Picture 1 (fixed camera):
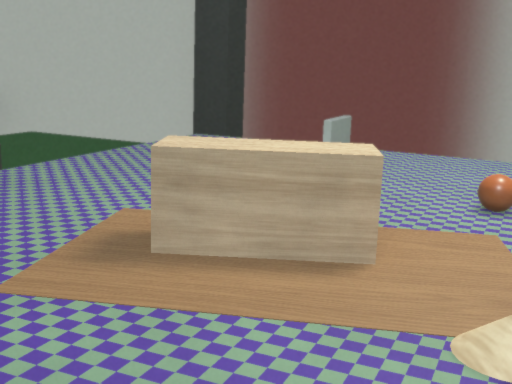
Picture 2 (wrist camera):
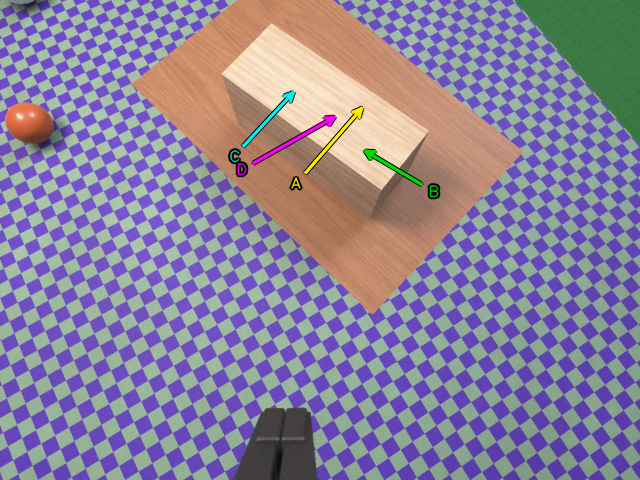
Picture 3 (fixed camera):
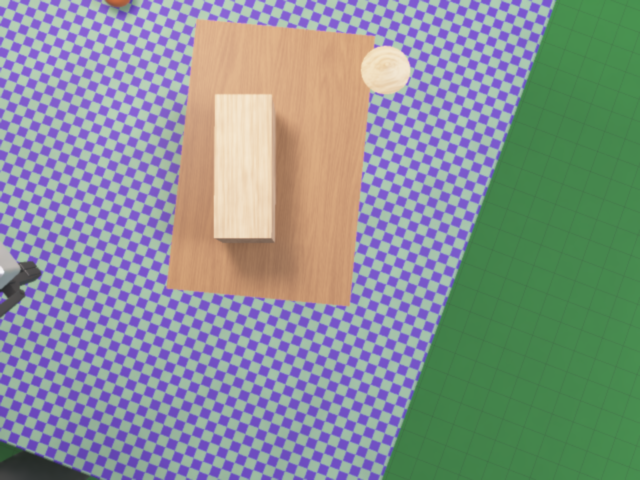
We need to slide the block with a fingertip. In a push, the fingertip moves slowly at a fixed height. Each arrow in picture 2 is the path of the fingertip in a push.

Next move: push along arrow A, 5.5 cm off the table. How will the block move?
It slides, and turns counterclockwise by about 40° (seen from above).
